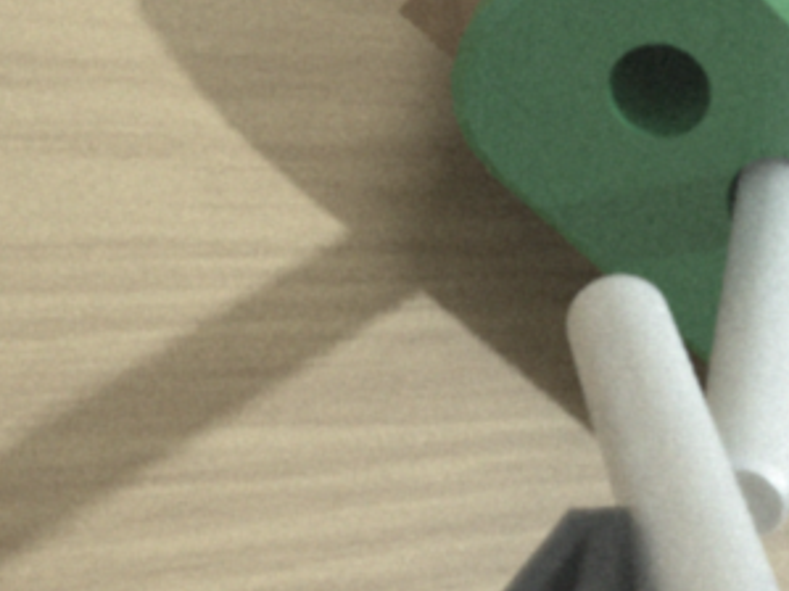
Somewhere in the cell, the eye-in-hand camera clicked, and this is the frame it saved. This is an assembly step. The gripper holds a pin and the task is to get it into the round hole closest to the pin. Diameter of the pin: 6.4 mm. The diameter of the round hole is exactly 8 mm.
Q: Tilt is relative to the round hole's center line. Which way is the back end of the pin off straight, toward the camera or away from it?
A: Toward the camera, by 10°.
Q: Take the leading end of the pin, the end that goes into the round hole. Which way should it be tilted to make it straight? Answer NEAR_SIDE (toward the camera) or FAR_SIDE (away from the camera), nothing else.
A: NEAR_SIDE
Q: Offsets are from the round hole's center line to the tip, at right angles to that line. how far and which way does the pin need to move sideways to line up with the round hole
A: 1 mm left
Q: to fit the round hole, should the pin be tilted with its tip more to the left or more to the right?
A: right
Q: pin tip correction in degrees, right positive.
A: 12
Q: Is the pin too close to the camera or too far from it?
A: Too far
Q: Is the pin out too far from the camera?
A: Yes
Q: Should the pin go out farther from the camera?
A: No
